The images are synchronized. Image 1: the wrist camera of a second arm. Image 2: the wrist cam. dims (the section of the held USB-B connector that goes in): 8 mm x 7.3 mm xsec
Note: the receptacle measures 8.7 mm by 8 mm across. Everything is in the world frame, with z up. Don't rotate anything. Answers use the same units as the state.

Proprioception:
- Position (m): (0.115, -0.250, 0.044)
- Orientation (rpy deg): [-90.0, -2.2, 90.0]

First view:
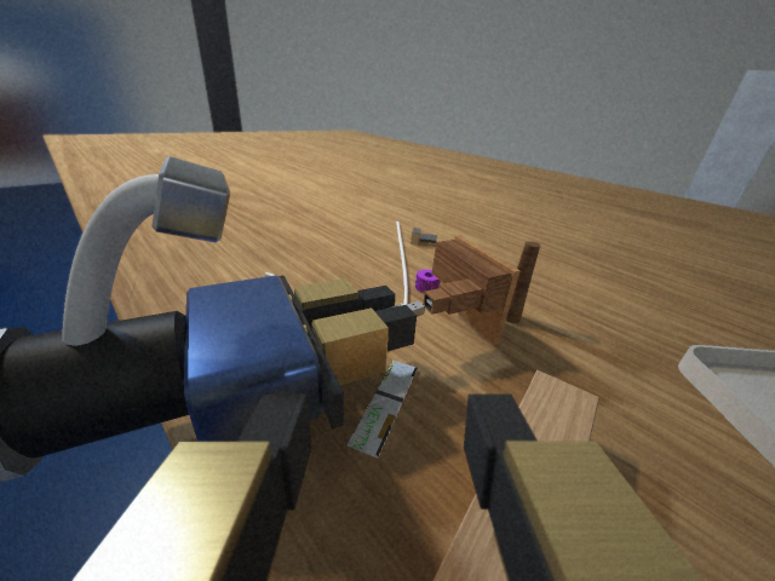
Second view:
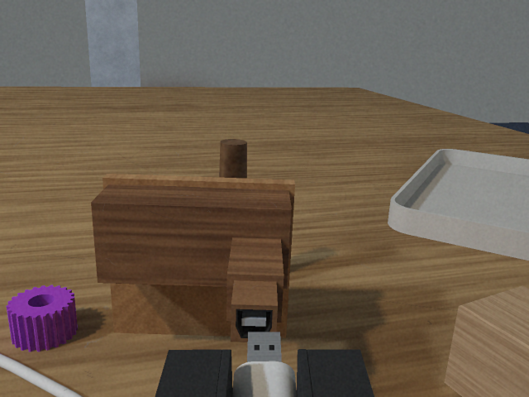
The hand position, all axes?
(0.115, -0.250, 0.044)
